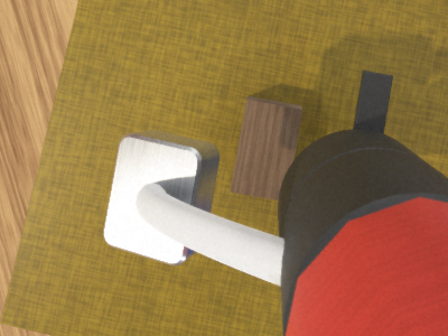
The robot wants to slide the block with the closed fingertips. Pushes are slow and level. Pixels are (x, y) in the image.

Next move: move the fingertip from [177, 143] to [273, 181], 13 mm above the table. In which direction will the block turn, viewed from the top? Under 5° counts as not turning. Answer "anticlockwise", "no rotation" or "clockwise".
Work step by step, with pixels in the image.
In the image, it goes mostly right.
The center of mass is at [266, 147].
The push's line passes below the center of mass.
Pushing right, below the center of mass, turns it counterclockwise.
Answer: anticlockwise
